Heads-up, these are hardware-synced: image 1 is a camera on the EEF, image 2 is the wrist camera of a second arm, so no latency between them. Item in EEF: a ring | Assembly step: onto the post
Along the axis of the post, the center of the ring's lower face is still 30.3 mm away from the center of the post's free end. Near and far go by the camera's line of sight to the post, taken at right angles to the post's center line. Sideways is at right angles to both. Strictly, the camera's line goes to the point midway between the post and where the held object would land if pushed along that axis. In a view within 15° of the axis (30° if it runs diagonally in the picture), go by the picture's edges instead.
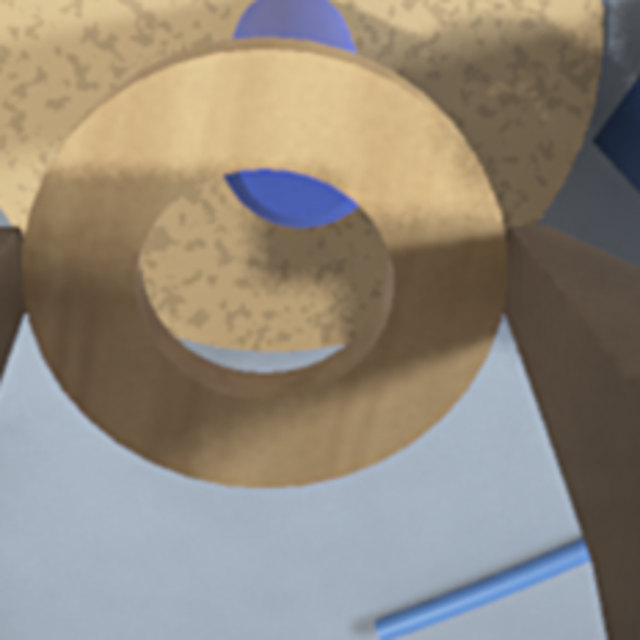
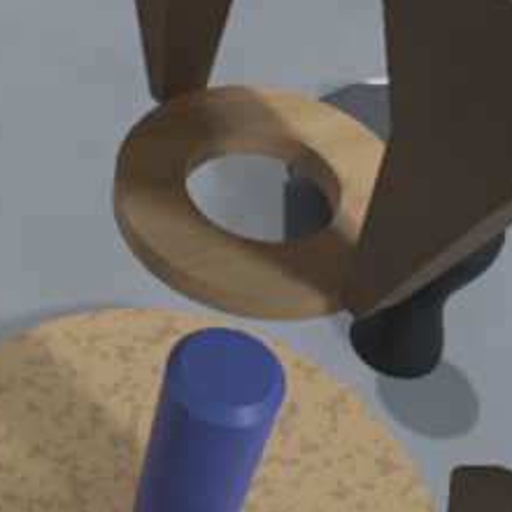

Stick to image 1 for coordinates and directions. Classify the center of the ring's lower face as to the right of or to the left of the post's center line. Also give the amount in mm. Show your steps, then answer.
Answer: Leading end at [264, 266], post at [302, 156]
Gap along the axis ≈ 30.3 mm
Pushed straight on, it lands at [264, 148]
Its miss has a component of 37.7 px to the left
Scale that way ≈ 9.39 px/mm
Offset = 37.7 / 9.39 = 4.0 mm
Answer: 4.0 mm left
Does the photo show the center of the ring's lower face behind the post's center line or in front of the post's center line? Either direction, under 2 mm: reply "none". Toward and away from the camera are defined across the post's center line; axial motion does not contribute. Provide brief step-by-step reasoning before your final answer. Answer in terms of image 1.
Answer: Image 1: leading end at [264, 266], post at [302, 156]
Image 2: leading end at [256, 207], post at [228, 367]
Let g be the gap along the axis, d the offset away from image 1's camera, and s the offset to the right in image 1
s ≈ -4.0 mm
In image 1 it looks 8.5 mm out along the axis: 0.32 g + 0.95 d + 0.05 s = 8.5
In image 2 it looks 20.9 mm out along the axis: 0.6 g - 0.63 d - 0.49 s = 20.9
Solving: g = 30.4 mm, d = -1.1 mm
Answer: none
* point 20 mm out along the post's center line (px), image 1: [310, 227]
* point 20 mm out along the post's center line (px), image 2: [254, 281]
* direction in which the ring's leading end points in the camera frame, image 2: [-0.02, 0.65, 0.76]
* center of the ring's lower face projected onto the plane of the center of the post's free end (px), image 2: [217, 345]
